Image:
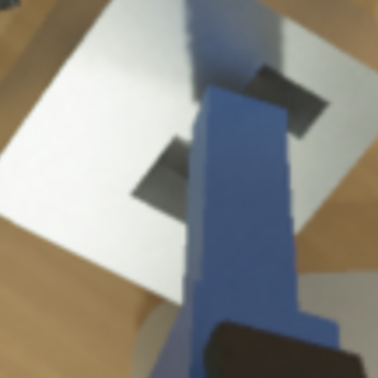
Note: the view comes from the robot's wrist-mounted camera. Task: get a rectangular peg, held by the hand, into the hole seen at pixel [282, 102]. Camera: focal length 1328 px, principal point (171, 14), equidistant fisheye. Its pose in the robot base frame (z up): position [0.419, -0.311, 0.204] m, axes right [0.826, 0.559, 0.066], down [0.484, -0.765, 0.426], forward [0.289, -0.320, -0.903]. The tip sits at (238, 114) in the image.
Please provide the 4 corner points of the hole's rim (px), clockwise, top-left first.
(263, 63), (331, 102), (300, 140), (233, 102)

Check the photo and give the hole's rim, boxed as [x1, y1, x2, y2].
[233, 63, 331, 140]

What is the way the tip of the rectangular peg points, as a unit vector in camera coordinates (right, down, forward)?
[0.04, -0.43, 0.90]

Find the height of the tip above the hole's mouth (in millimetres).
3.2 mm

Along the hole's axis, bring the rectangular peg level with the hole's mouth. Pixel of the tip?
(236, 104)

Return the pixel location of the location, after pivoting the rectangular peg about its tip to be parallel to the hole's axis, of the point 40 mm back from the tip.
(274, 273)

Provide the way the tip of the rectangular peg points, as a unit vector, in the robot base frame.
[0.09, 0.07, -0.99]

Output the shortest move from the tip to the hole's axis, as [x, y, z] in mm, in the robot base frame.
[5.9, 4.0, 0.0]

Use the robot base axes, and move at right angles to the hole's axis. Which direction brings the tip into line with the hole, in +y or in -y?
+y

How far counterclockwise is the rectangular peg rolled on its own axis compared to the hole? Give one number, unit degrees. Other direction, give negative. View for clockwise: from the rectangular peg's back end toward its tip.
14.7

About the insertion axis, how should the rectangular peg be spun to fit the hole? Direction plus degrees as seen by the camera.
CW 14.7°

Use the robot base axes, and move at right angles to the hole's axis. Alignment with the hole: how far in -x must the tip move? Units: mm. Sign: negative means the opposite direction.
-5.9

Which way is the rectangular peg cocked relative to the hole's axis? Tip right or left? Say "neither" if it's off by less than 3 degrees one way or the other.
right

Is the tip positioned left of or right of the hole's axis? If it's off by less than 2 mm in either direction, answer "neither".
left

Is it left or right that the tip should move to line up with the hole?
right

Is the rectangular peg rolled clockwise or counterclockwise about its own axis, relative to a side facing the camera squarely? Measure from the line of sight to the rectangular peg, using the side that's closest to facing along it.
clockwise
